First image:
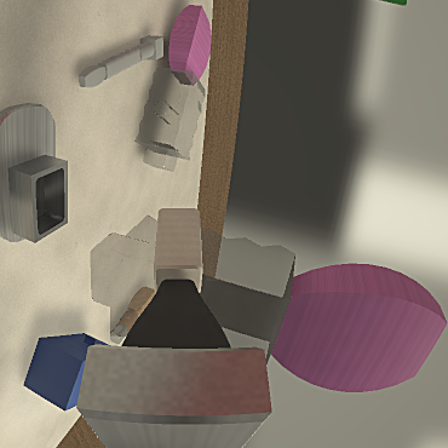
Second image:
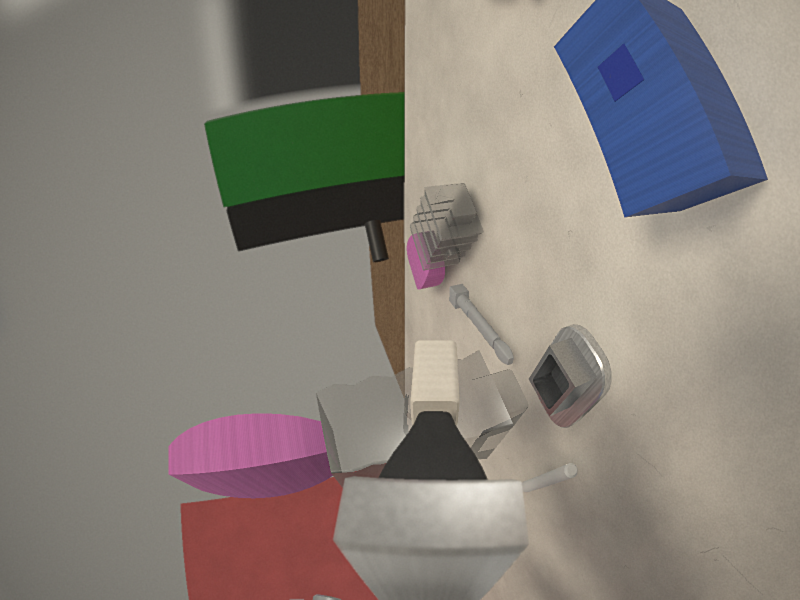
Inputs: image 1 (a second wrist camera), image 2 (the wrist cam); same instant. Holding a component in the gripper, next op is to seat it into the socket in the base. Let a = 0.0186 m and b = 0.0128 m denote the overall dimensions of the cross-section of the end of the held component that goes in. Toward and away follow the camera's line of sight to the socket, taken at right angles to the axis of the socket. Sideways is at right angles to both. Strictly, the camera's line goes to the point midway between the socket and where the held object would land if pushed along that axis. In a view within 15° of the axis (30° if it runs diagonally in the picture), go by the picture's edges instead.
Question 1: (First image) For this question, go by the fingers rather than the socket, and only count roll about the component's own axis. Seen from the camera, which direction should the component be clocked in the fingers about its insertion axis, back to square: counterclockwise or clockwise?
counterclockwise
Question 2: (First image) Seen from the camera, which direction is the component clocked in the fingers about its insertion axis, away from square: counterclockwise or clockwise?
clockwise
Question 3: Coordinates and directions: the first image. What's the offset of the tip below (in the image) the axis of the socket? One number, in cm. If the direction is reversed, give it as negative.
1.33
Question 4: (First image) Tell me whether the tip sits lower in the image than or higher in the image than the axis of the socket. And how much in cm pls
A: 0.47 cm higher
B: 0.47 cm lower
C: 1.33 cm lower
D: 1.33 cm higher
C
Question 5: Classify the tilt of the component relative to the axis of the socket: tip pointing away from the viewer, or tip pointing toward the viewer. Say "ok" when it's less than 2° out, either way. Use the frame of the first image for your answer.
ok
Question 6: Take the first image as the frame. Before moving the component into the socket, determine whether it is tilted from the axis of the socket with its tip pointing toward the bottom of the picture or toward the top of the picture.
down
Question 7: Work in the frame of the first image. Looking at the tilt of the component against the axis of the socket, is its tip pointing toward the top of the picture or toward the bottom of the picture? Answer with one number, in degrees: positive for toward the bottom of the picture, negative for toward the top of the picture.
2.7
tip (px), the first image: [101, 266]
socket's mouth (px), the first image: [51, 201]
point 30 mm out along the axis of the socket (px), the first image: [131, 229]
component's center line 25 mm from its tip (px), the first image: [180, 291]
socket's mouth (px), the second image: [549, 382]
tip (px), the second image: [511, 400]
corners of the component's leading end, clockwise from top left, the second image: [511, 368], [529, 405], [511, 428], [496, 395]
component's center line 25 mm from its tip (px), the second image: [431, 424]
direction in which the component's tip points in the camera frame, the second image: [0.96, -0.19, 0.20]
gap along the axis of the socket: 2.33 cm
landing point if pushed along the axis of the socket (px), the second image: [571, 376]
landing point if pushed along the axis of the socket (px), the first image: [42, 241]
